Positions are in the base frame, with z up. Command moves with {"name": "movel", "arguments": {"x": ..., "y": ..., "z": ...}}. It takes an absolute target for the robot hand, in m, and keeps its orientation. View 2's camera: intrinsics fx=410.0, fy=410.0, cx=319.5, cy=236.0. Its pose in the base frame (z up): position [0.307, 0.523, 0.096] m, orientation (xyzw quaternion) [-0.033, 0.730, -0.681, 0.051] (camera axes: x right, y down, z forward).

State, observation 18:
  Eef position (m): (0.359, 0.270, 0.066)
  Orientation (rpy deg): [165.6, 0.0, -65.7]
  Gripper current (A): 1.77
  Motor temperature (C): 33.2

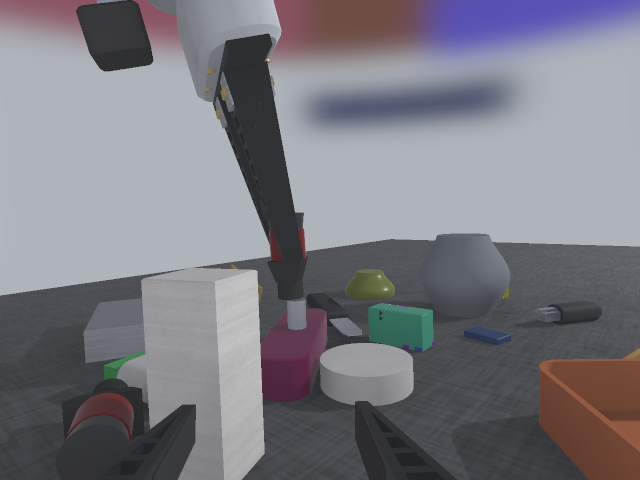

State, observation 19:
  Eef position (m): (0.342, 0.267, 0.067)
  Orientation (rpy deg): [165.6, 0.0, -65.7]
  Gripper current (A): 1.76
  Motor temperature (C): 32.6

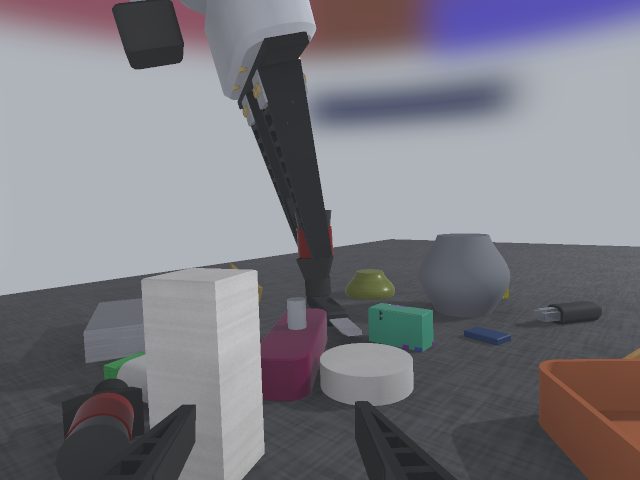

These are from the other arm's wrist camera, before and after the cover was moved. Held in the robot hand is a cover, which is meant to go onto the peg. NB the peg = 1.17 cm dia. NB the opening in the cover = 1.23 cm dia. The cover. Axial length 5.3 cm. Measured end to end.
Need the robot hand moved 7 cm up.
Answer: {"name": "movel", "arguments": {"x": 0.342, "y": 0.267, "z": 0.137}}
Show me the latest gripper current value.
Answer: 1.76 A
